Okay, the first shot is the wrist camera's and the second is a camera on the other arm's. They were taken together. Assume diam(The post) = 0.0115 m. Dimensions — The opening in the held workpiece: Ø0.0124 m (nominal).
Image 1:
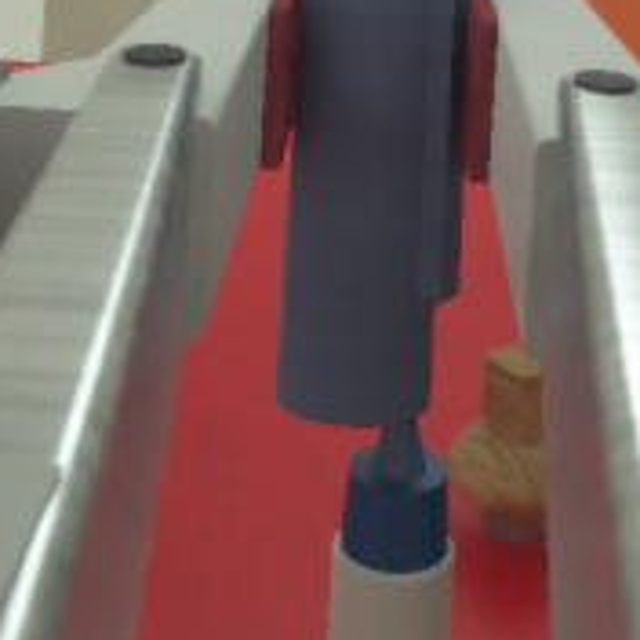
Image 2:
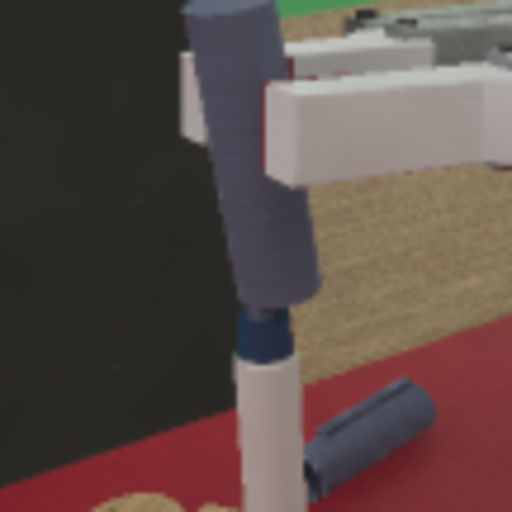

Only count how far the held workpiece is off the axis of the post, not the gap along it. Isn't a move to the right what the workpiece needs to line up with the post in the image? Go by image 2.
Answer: No
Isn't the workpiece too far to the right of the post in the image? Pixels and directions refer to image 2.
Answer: Yes
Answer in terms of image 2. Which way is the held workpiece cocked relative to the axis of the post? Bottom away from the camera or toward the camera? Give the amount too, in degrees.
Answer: away, 3.7°
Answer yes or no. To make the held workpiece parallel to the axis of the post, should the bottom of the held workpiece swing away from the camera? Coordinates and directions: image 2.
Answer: no
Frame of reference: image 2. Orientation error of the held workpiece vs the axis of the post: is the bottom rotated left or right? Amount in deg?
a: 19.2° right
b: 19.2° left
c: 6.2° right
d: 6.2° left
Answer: c
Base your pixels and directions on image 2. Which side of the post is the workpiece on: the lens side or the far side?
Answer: the lens side
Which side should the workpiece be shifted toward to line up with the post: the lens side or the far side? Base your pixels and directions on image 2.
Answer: the far side
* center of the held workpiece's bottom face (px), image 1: [352, 400]
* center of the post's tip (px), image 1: [401, 416]
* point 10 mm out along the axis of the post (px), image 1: [407, 319]
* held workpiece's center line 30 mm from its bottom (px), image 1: [370, 101]
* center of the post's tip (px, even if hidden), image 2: [262, 292]
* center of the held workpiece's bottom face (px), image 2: [280, 290]
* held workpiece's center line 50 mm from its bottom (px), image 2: [235, 33]
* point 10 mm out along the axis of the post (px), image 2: [259, 243]
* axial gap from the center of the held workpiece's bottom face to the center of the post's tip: 1.8 mm
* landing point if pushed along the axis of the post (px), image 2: [280, 299]
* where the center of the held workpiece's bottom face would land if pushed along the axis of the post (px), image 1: [351, 419]
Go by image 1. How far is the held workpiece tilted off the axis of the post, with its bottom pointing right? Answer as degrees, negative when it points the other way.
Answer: +0.3
